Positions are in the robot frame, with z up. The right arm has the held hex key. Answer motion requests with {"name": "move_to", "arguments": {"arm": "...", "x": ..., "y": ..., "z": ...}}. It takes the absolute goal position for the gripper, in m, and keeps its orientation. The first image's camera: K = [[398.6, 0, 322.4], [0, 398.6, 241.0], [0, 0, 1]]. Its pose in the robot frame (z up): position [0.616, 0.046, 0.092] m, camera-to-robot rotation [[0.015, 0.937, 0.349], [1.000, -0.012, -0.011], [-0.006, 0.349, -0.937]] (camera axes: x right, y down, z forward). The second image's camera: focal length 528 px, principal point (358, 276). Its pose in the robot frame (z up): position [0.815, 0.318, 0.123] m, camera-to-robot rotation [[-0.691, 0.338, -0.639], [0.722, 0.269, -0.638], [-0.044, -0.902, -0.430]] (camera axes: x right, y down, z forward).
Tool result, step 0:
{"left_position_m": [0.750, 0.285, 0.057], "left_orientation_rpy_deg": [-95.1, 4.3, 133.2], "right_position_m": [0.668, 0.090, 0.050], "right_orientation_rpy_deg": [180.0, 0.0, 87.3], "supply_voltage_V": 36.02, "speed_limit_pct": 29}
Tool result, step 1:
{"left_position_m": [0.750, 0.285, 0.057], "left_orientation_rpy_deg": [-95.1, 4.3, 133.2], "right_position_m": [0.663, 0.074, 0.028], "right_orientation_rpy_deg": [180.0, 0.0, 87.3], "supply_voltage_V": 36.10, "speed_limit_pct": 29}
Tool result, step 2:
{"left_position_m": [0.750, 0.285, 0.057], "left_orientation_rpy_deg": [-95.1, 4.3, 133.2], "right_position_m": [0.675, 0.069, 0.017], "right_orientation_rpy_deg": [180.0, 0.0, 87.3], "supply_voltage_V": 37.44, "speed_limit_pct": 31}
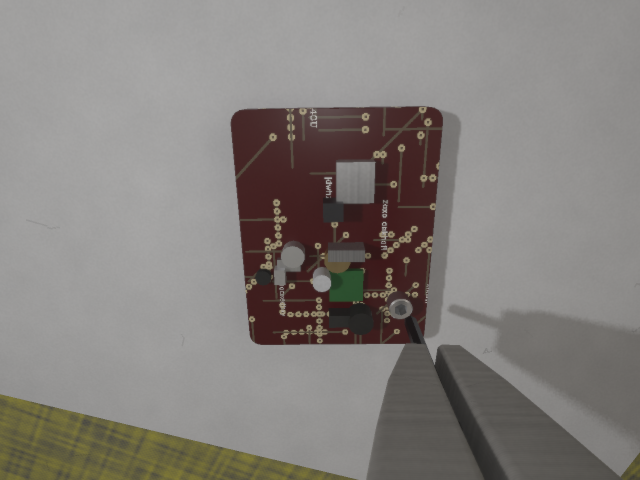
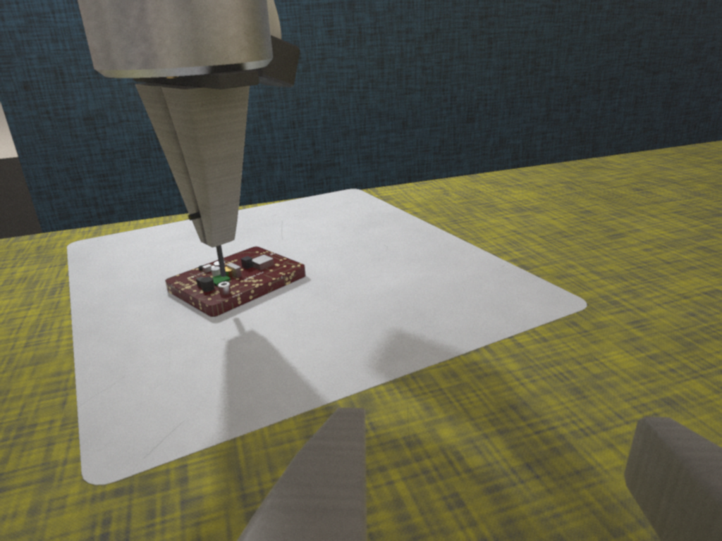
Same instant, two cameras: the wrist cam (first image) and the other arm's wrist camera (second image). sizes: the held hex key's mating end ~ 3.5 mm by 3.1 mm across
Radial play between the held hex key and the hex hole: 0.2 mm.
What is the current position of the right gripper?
[0.675, 0.069, 0.017]
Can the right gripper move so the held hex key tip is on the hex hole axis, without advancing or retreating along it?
{"name": "move_to", "arguments": {"arm": "right", "x": 0.675, "y": 0.068, "z": 0.017}}
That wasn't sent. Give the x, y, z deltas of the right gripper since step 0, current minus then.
[0.007, -0.021, -0.033]
